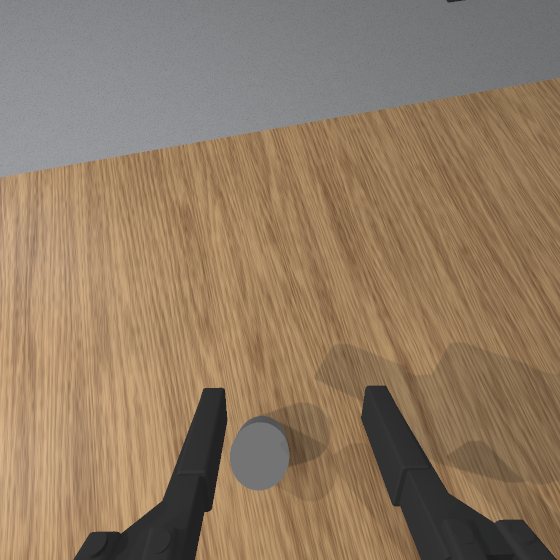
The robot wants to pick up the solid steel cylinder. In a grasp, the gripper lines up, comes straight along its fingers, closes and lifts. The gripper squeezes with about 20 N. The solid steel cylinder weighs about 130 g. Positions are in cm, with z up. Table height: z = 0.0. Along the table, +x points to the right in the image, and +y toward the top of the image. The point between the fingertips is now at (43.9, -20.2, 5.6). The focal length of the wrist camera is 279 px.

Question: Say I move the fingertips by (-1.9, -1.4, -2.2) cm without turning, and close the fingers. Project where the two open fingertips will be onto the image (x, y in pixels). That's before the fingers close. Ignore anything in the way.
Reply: (191, 432) and (312, 429)

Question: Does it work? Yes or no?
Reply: No
